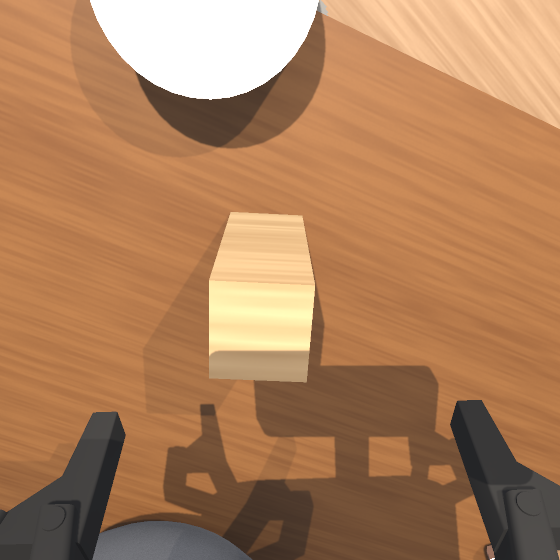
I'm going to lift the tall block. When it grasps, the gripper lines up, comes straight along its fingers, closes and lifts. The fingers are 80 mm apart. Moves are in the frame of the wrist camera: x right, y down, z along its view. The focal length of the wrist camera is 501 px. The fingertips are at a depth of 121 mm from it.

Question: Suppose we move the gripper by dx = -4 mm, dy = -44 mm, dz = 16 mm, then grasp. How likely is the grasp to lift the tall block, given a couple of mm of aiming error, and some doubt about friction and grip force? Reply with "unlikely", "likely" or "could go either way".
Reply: could go either way

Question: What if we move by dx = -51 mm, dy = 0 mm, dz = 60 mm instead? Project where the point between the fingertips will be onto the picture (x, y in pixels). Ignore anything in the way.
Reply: [144, 372]

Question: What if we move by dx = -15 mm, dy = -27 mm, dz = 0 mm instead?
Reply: [223, 308]
